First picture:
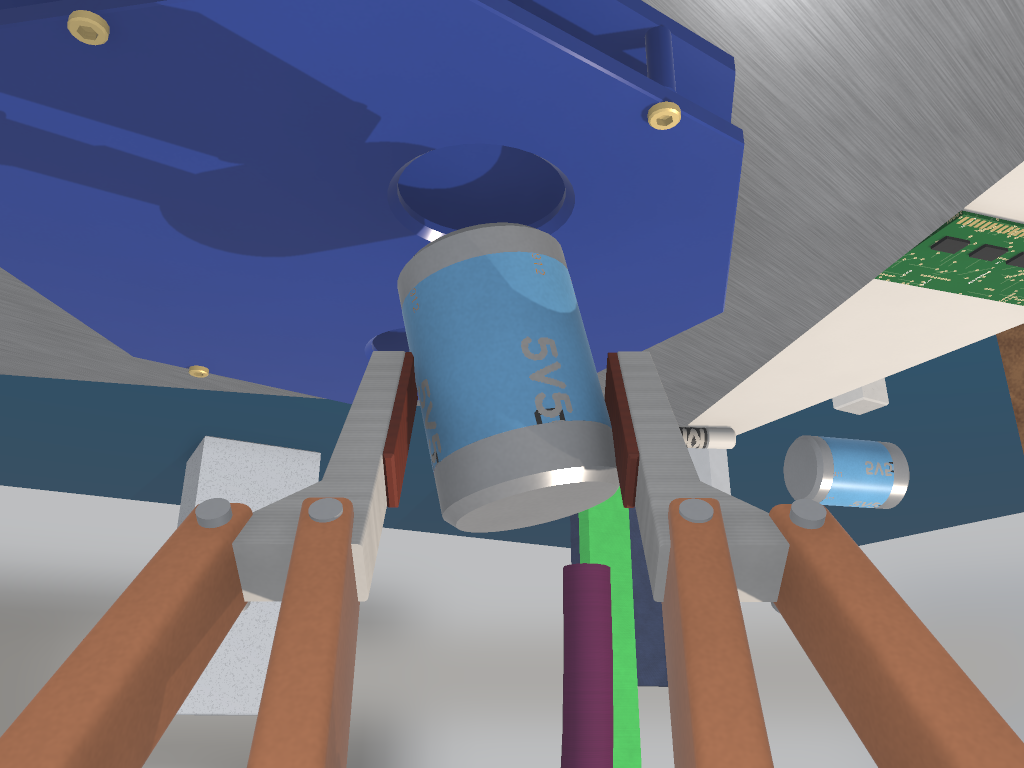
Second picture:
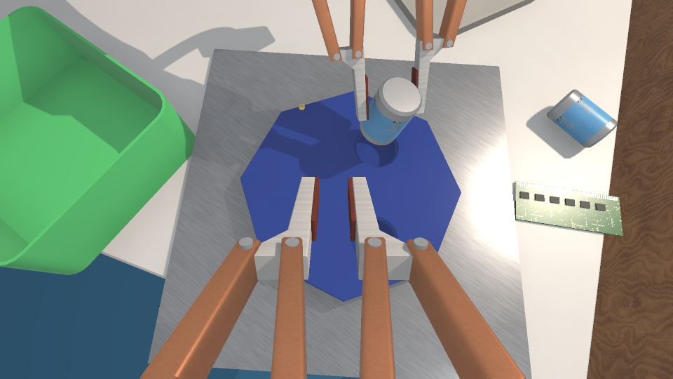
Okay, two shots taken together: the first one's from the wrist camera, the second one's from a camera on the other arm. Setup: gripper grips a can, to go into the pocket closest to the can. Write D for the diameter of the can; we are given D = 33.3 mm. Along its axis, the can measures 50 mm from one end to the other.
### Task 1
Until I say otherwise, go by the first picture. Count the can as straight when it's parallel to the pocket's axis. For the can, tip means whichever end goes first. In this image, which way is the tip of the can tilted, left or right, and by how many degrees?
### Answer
Left, 13 degrees
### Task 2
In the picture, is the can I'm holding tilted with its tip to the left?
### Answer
Yes
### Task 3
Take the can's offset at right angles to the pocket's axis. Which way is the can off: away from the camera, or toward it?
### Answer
toward
